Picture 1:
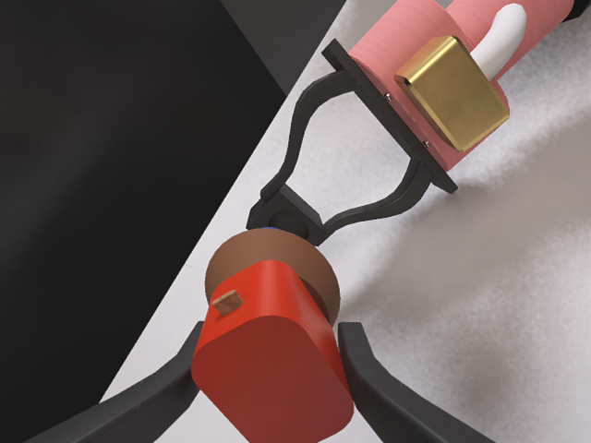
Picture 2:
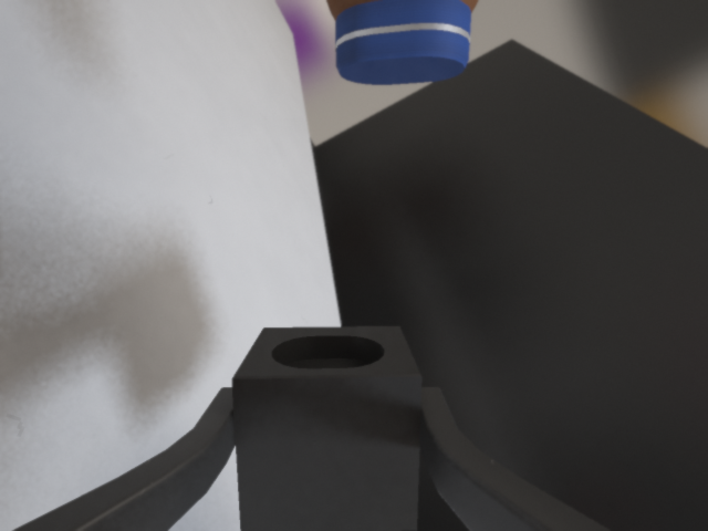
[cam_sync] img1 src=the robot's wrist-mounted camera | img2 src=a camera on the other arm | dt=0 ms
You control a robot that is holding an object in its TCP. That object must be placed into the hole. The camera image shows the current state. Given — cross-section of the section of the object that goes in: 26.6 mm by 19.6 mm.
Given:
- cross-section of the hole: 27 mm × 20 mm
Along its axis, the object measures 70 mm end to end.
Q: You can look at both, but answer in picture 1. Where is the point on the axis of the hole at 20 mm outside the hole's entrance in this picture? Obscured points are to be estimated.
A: [290, 242]

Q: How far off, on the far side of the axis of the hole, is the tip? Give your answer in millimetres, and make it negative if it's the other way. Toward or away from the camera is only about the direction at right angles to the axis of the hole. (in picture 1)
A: -14

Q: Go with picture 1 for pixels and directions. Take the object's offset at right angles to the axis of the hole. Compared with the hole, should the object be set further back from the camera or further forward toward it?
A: Further back

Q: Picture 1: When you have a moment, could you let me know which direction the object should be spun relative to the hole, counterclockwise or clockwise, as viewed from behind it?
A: Counterclockwise

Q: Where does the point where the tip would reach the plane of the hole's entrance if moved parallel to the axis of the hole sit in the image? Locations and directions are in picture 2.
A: [394, 356]

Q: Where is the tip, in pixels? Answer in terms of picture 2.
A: [400, 72]

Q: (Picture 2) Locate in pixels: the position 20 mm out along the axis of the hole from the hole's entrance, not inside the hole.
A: [327, 268]

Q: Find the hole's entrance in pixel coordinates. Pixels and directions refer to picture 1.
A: [288, 228]

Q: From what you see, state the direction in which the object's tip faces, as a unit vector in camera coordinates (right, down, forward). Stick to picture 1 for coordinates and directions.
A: [-0.08, -0.33, 0.94]

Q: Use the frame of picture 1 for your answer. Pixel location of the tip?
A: [273, 254]

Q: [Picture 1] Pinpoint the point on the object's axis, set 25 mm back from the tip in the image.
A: [274, 284]

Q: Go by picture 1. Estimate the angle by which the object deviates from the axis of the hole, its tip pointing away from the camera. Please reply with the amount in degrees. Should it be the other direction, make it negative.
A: 1

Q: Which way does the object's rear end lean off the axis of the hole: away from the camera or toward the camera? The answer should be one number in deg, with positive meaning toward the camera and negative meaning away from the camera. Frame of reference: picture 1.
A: 1

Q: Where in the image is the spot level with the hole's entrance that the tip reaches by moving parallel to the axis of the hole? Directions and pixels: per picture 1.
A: [274, 208]

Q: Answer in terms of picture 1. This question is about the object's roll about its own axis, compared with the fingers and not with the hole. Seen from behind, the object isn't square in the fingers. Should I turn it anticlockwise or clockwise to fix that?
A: clockwise

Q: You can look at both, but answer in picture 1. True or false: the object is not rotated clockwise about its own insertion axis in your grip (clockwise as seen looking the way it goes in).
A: True

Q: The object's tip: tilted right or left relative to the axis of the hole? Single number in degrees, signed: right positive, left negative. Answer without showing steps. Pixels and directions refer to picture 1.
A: -1

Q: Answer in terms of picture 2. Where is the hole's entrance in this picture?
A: [328, 350]

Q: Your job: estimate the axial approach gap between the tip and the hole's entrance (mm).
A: 61

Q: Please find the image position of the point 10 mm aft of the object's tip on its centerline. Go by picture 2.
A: [401, 18]

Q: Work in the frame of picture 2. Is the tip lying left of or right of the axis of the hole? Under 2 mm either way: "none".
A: right

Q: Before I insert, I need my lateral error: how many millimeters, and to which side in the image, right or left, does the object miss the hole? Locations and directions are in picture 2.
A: 16 mm, right
